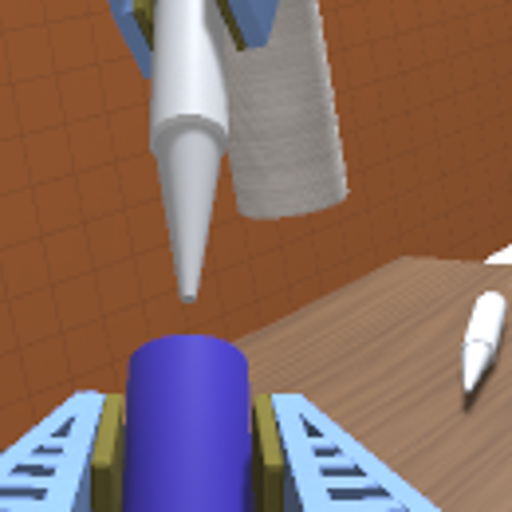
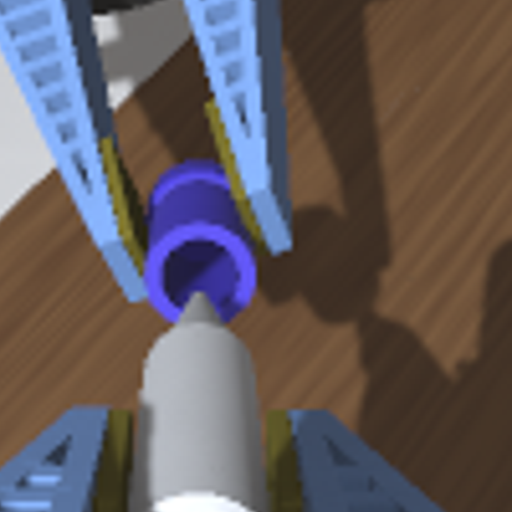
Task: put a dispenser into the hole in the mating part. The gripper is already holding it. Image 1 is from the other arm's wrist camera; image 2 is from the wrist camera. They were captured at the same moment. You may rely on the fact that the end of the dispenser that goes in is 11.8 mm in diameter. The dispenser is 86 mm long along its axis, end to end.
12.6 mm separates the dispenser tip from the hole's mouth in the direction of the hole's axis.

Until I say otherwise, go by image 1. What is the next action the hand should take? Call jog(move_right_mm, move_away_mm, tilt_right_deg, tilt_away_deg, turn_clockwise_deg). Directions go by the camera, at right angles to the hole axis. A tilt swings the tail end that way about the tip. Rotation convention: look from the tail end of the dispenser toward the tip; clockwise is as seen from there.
jog(0.0, 0.0, 0, 0, 0)
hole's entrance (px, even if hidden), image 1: [188, 368]
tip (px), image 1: [188, 299]
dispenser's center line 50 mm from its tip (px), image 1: [188, 79]
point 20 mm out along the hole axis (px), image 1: [188, 261]
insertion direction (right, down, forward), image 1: [-0.01, 0.62, -0.78]
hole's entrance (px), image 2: [200, 276]
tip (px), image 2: [199, 299]
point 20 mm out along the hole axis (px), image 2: [199, 314]
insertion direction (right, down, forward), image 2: [0.00, 0.00, 1.00]
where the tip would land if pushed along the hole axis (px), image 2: [200, 276]
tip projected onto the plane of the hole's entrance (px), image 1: [188, 368]
